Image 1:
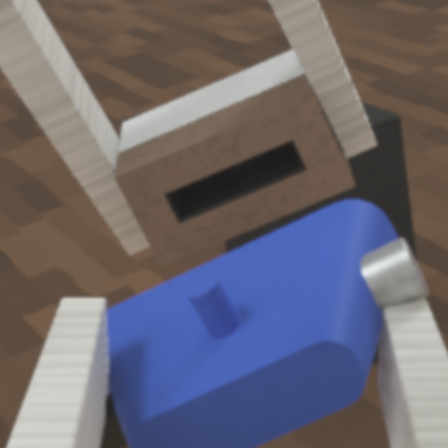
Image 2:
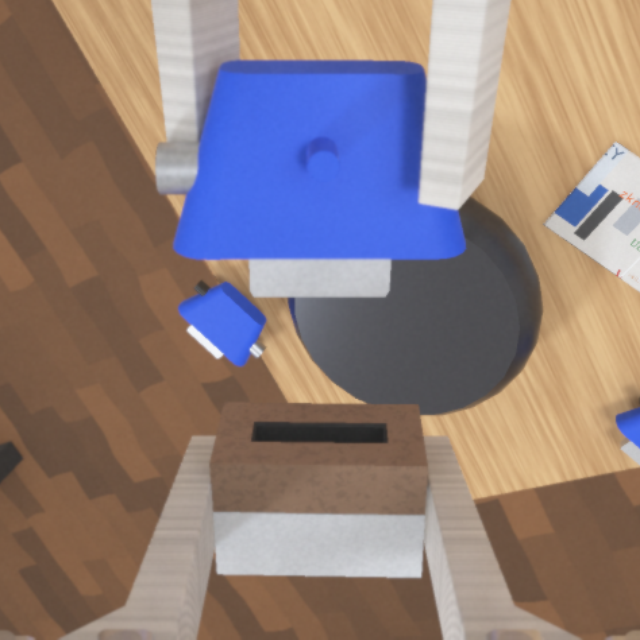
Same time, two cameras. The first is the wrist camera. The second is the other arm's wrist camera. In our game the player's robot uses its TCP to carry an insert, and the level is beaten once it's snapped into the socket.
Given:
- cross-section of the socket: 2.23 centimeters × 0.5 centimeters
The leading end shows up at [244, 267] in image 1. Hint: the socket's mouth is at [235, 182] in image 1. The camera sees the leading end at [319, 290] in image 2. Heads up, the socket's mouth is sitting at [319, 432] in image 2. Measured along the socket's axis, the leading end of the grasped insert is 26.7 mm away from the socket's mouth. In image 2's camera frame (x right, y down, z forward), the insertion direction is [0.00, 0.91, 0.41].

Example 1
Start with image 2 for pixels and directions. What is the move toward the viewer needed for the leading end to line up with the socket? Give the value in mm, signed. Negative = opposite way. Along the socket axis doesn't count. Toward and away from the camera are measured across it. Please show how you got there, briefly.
Image 2: leading end at [319, 290], socket at [319, 432]
Image 1: leading end at [244, 267], socket at [235, 182]
Let g be the gap along the axis, d the offset away from image 2's camera, and s the offset to the right in image 2
s ≈ 0.0 mm
In image 2 it looks 22.5 mm out along the axis: 0.82 g + 0.57 d = 22.5
In image 1 it looks 12.4 mm out along the axis: 0.43 g + 0.84 d + 0.34 s = 12.4
Solving: g = 26.7 mm, d = 1.1 mm
Answer: 1.1
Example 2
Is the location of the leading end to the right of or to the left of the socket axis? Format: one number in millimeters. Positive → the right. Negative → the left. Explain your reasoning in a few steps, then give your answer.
Leading end at [319, 290], socket at [319, 432]
Gap along the axis ≈ 26.7 mm
Pushed straight in, it lands at [319, 428]
Its miss has a component of 0.2 px to the right
Scale that way ≈ 5.75 px/mm
Offset = 0.2 / 5.75 = 0.0 mm
Answer: 0.0
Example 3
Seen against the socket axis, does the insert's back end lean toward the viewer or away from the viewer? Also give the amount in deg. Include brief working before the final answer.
Leading end at [319, 290]
30 mm back along its center line: [321, 107]
If it were straight, that would be at [318, 105]
The difference has a component of 2.0 px toward the viewer
At about 1.51 px/mm, that's 2.0 / 1.51 = 1.3 mm
Its back end leans asin(1.3 / 30) = 2° that way, so its leading end points away from the viewer
Answer: toward, 2 degrees
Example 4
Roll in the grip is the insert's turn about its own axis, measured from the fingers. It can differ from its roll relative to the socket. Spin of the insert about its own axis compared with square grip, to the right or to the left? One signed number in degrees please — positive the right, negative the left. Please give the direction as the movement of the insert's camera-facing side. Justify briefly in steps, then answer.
Across its leading end, its midline runs from [254, 290] to [384, 290]
Square in the fingers, that would run from [262, 277] to [380, 304]
So it's rolled about 26° to the right
Answer: 26
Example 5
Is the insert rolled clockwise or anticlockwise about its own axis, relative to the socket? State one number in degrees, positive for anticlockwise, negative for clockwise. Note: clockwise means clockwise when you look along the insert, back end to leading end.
3
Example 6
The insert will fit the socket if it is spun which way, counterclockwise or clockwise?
clockwise
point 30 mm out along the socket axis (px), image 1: [242, 272]
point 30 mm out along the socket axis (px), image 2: [319, 274]
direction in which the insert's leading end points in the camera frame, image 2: [-0.01, 0.89, 0.45]
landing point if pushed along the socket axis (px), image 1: [238, 187]
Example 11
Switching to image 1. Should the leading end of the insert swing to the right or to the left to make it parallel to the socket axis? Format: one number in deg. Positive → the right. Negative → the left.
-2
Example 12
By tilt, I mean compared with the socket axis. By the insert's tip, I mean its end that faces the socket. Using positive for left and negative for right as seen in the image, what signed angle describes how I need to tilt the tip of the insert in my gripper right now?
2°
